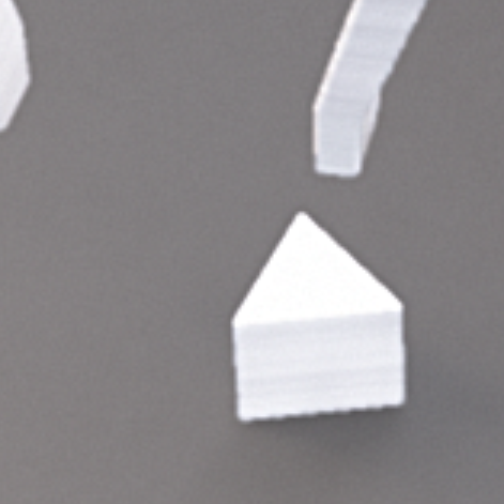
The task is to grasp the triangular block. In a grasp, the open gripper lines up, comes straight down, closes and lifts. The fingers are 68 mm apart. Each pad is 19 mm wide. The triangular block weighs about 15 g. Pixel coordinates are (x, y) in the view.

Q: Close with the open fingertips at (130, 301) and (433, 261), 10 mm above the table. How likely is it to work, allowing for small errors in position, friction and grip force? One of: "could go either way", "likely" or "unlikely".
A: could go either way
